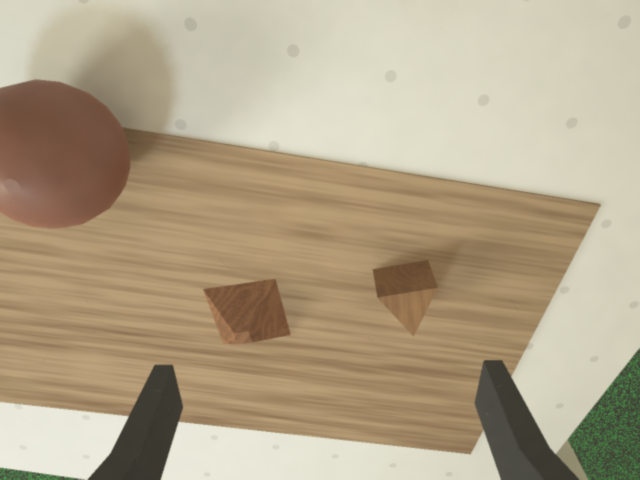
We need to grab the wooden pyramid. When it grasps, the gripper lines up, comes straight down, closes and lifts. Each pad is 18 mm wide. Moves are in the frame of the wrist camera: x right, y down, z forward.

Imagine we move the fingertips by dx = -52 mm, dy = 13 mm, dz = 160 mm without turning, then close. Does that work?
No

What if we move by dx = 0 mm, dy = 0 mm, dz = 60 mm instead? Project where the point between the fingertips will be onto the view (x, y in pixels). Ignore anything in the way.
(325, 341)

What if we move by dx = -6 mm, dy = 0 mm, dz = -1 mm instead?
(308, 386)
